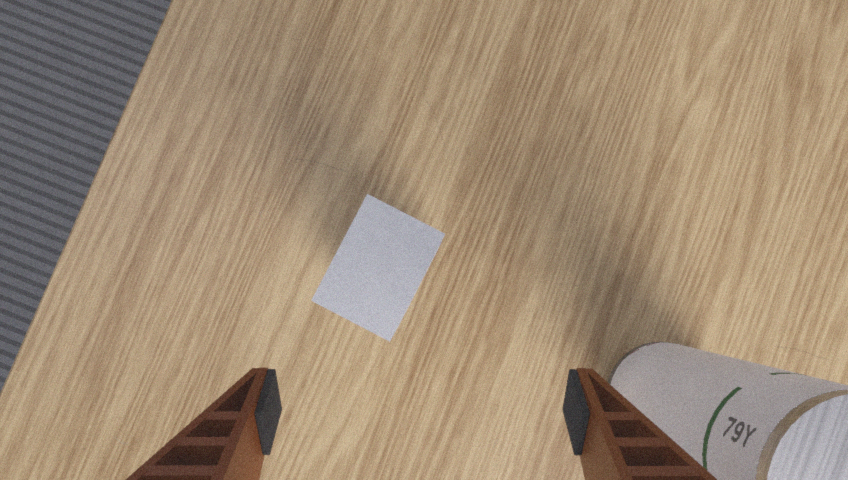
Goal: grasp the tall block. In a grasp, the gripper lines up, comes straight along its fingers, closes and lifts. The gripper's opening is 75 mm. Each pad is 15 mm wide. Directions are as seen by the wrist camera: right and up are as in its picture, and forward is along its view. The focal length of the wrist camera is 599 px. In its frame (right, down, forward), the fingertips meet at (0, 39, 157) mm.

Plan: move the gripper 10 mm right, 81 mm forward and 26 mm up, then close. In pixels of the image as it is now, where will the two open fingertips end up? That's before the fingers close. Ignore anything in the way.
(353, 273) and (542, 273)

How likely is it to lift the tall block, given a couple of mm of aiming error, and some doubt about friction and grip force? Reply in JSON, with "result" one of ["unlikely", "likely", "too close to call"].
{"result": "unlikely"}
